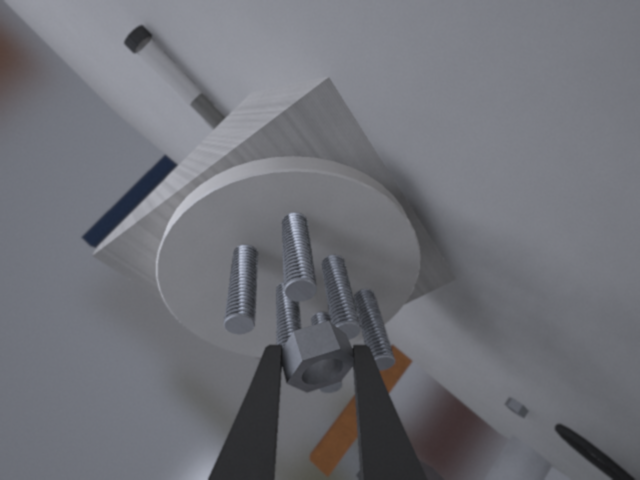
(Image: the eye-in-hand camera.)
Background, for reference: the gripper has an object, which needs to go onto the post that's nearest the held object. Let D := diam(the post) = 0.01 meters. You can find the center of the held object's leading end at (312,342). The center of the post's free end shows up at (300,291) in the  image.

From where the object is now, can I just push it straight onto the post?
No. Swing the object's rear end 12° left, pivoting on its leading end. Move the object 2.1 mm left and 3.0 mm toward the camera. Then slide it straight on.
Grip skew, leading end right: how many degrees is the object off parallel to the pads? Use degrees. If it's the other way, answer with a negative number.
-17
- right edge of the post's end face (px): (316,289)
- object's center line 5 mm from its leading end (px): (318,359)
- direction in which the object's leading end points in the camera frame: [-0.30, -0.61, 0.73]
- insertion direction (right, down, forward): [-0.10, -0.62, 0.78]
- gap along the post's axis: 15.9 mm
